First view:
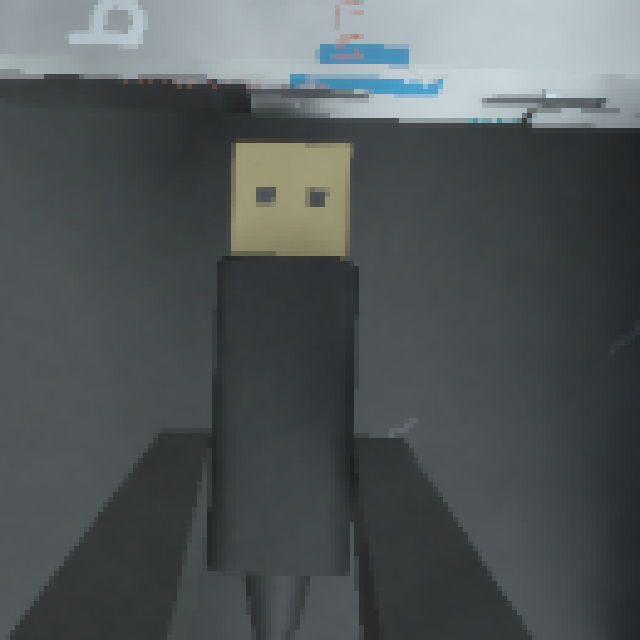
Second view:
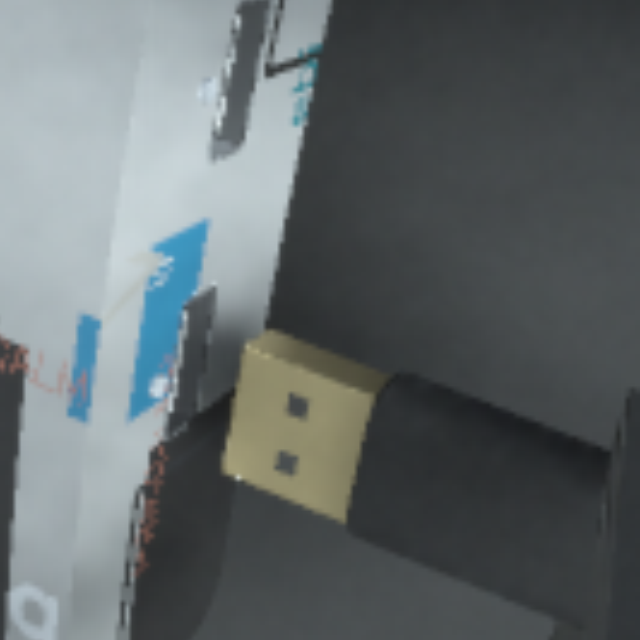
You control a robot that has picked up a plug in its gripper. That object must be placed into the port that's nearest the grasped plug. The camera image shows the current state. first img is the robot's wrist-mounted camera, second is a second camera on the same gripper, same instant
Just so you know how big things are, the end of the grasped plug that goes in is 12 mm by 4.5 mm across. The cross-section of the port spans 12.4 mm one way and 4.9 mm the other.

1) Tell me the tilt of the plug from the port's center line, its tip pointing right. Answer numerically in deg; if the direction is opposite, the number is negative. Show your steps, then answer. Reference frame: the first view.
Tip at [292, 144]
30 mm back along its center line: [282, 433]
If it were straight, that would be at [283, 433]
The difference has a component of 1.2 px left
At about 9.73 px/mm, that's 1.2 / 9.73 = 0.1 mm
Its rear end leans asin(0.1 / 30) = 0° that way
Answer: 0
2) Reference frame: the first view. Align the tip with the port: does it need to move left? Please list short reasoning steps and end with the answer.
Tip at [292, 144], port at [308, 93]
Gap along the axis ≈ 5.4 mm
Pushed straight in, it lands at [294, 93]
Its miss has a component of 14.1 px left
Scale that way ≈ 9.56 px/mm
Offset = 14.1 / 9.56 = 1.5 mm
Answer: no
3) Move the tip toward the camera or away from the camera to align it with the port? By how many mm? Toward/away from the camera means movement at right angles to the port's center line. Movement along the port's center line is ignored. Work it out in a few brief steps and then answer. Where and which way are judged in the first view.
The first view: tip at [292, 144], port at [308, 93]
The second view: tip at [243, 400], port at [189, 363]
Let g be the gap along the axis, d the offset away from the first view's camera, and s the offset to the right in the first view
s ≈ -1.5 mm
In the first view it looks 5.4 mm out along the axis: 0.98 g + 0.19 d = 5.4
In the second view it looks 1.1 mm across the axis (down is positive): -0.5 d - 0.86 s = 1.1
Solving: g = 5.4 mm, d = 0.4 mm
Answer: toward, 0.4 mm
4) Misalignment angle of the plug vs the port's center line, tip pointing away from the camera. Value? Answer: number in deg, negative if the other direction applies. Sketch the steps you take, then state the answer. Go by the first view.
If it were straight, the plug would be seen about 81° from end-on
It's seen about 82° from end-on
Its rear end leans 82 - 81 = 1° away from the camera, so its tip points toward the camera
Answer: -1
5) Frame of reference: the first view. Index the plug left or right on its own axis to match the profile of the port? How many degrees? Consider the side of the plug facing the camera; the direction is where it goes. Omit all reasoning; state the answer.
0°
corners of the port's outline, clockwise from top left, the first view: [248, 86], [369, 90], [366, 99], [249, 95]
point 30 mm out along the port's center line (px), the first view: [299, 381]
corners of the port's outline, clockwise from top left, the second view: [185, 304], [215, 286], [193, 416], [164, 438]
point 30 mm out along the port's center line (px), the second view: [516, 496]
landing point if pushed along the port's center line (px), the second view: [188, 377]
